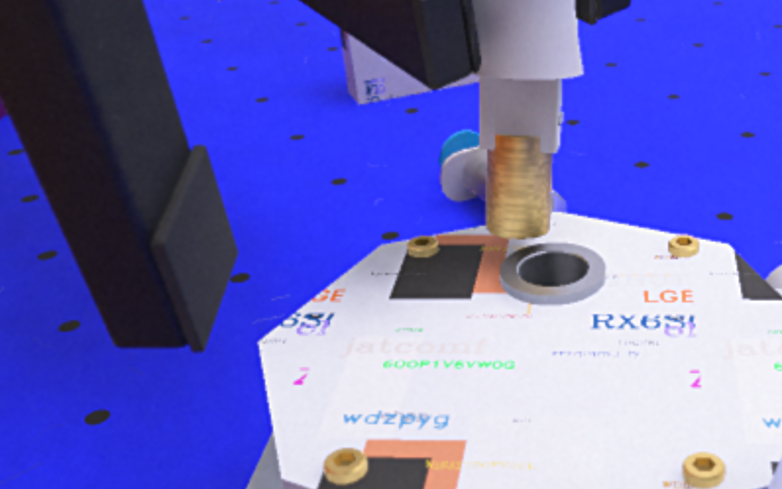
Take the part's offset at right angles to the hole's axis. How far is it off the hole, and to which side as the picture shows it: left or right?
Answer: 6.3 mm to the left

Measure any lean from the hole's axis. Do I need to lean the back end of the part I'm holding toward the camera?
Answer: Yes.

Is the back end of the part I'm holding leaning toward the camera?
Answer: No.

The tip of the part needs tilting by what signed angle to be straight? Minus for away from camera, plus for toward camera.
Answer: -11°

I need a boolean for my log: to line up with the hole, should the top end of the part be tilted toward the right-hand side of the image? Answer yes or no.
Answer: no

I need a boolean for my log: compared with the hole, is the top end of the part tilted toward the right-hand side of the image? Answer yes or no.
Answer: yes

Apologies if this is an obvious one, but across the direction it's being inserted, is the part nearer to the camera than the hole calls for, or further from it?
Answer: further
